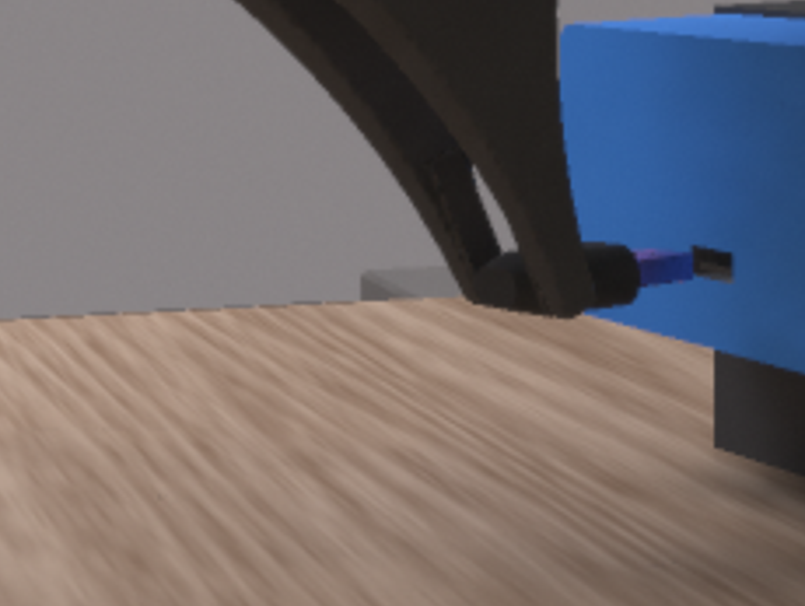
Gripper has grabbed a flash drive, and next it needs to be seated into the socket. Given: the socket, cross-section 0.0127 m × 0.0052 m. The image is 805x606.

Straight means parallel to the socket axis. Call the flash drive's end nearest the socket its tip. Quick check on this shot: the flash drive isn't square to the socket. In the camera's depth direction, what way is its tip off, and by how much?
Away from the camera, 3°

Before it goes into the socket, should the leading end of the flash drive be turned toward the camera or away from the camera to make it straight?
toward

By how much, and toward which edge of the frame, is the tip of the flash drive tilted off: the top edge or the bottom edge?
2° toward the top edge

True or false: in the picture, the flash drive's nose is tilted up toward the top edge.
True

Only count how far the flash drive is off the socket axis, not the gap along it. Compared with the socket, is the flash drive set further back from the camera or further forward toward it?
Further forward
